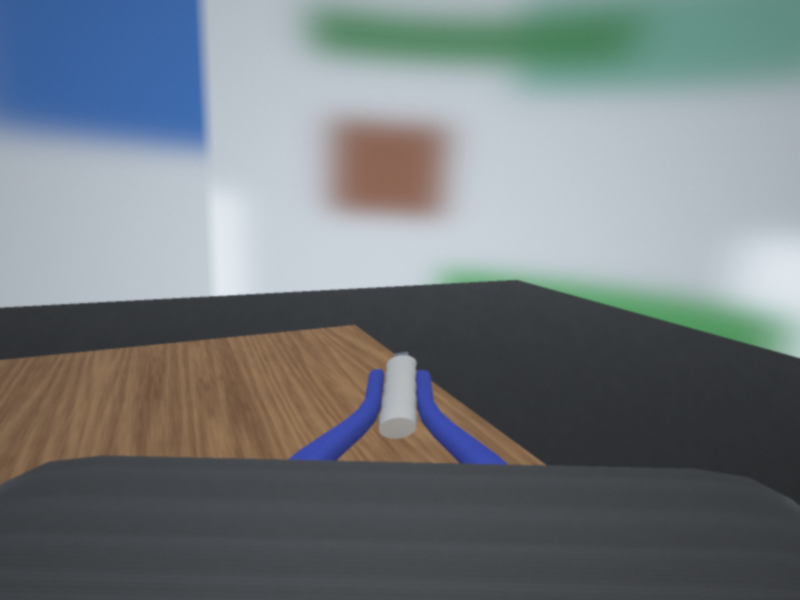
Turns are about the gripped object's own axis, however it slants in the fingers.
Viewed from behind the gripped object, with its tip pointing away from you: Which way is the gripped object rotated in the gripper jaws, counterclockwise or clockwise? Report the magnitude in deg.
counterclockwise, 12°
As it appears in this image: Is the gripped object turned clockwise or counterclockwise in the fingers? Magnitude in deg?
counterclockwise, 12°
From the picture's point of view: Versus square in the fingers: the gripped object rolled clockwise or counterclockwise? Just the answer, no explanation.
counterclockwise
